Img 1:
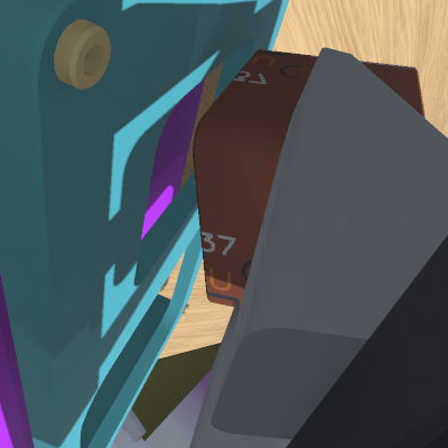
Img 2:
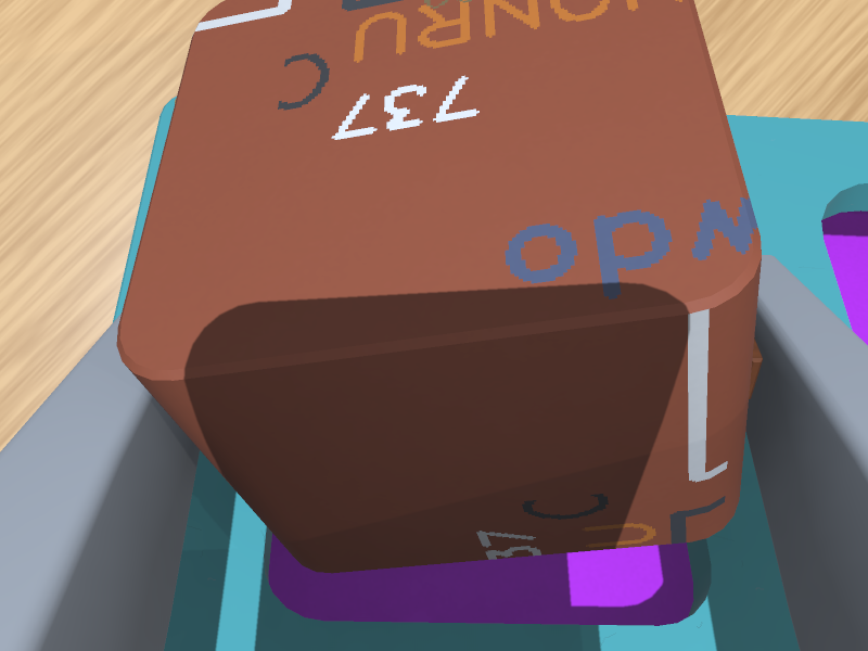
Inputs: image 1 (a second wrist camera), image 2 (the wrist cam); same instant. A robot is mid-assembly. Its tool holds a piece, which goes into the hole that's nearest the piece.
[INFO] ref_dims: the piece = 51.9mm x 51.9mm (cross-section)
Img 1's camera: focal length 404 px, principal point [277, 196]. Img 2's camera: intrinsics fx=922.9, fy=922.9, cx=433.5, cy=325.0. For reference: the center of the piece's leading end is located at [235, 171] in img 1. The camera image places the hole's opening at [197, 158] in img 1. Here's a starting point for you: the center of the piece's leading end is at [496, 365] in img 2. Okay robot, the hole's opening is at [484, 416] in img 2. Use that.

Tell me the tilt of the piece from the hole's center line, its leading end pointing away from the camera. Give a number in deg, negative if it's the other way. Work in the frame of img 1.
+9

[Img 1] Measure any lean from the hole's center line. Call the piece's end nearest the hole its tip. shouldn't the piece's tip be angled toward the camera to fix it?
yes

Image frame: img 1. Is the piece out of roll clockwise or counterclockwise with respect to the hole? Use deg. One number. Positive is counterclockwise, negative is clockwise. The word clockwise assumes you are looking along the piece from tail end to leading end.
0

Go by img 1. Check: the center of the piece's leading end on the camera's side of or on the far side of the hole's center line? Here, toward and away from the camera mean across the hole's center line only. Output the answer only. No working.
Far side

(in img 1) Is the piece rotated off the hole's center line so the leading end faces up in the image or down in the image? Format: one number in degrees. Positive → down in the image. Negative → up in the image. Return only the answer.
+15

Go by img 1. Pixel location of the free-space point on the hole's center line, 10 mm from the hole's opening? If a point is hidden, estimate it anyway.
[232, 174]

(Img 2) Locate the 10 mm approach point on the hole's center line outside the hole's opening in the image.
[494, 378]

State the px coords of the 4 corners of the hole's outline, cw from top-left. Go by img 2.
[294, 248], [656, 263], [722, 626], [257, 620]

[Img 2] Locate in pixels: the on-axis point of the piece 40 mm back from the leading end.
[424, 128]

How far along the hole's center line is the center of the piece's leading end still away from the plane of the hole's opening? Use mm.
10.2 mm

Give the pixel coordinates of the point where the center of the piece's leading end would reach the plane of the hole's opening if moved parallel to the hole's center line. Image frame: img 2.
[486, 404]

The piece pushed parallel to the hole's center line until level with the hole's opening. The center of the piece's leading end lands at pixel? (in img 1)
[200, 156]
